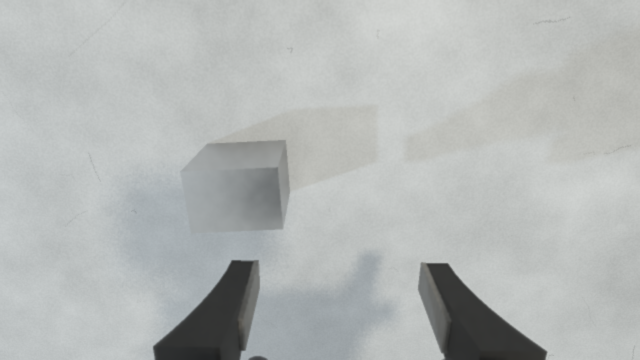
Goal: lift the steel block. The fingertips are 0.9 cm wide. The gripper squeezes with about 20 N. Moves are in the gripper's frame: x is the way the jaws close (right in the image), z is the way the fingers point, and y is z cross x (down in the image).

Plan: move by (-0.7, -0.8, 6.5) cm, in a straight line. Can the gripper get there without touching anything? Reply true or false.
false
